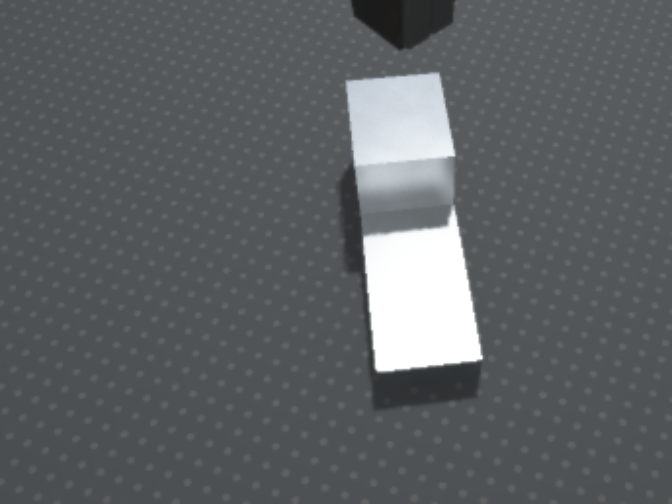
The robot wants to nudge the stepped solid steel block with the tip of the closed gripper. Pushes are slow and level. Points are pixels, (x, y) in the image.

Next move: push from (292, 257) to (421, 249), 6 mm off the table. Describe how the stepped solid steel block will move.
It slides, and turns counterclockwise by about 30° (seen from above).

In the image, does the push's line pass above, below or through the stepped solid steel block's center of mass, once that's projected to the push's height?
Below it
